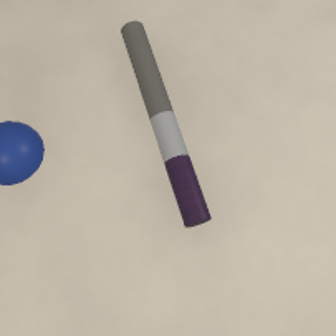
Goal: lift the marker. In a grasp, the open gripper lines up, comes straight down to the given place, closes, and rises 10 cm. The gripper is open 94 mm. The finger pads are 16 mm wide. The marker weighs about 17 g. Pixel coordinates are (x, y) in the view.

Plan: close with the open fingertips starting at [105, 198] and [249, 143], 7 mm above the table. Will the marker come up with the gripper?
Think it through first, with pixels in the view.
Way in: clear.
The fingers overlap it by 9 mm from their tips.
Width at the pads: 16 mm
Once gripped, the pads press on it head-on.
Weight: about 17 g
Center of mass: [162, 117], 34 mm horizontally from the middle of where it's gripped
The pads can hold that.
Answer: Yes
